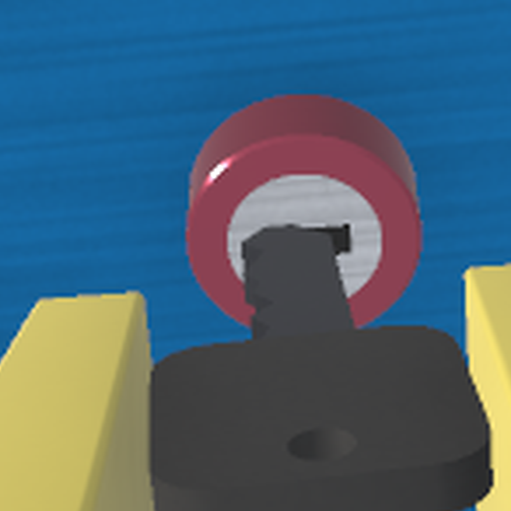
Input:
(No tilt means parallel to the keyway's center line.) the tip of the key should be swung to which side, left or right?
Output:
right

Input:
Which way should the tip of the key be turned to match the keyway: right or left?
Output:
Right

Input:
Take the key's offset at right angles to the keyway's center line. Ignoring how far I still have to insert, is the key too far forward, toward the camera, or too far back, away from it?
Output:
It's too far forward.

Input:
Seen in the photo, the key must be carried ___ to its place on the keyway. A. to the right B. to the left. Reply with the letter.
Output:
A

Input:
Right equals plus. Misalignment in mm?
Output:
-2.1 mm

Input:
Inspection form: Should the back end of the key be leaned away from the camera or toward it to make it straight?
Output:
The back end should be leaned 9° away from the camera.

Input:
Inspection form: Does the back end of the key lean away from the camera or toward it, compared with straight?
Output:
The back end leans 9° toward the camera.
